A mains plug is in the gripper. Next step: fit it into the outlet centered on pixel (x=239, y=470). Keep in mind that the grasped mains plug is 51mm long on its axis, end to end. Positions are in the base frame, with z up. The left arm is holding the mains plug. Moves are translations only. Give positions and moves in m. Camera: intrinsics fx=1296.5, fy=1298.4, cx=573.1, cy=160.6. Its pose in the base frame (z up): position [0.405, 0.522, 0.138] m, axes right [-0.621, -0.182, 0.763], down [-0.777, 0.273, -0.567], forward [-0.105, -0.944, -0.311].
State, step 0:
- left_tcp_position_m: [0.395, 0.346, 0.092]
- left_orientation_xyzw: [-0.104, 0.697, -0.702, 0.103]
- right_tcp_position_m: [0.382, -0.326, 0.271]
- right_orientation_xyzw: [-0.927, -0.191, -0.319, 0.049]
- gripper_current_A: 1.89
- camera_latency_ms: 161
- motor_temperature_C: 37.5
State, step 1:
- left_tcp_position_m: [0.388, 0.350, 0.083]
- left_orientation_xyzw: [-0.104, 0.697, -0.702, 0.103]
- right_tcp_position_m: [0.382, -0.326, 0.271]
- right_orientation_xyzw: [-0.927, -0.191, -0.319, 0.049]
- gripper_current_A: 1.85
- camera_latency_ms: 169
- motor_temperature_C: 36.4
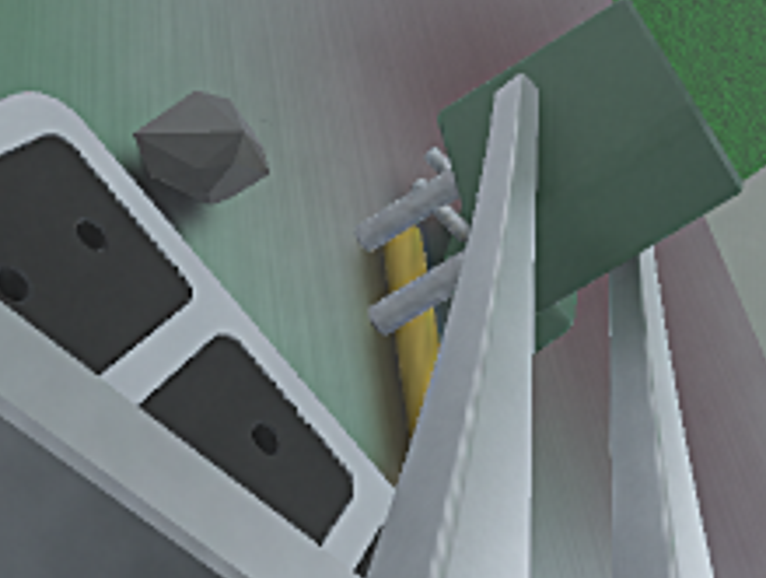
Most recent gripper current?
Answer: 1.85 A

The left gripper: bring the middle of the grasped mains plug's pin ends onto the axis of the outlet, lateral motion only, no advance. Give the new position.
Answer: [0.379, 0.362, 0.083]
